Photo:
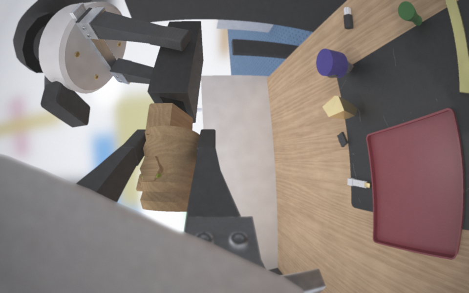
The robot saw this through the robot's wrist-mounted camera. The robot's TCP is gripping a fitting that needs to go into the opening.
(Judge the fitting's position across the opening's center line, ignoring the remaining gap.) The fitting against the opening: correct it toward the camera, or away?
away

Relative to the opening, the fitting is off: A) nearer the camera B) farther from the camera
A

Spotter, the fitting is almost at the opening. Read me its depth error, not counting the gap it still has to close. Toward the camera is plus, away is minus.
+2.9 mm

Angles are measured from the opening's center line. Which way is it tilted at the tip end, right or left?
left

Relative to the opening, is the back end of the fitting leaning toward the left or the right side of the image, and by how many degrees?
Toward the right side, 2 degrees

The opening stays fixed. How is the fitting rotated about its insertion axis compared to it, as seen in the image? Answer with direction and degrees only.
counterclockwise 23 degrees

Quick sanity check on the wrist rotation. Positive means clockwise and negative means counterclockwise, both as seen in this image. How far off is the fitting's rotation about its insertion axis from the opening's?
-23°

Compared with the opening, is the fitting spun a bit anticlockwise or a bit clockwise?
anticlockwise
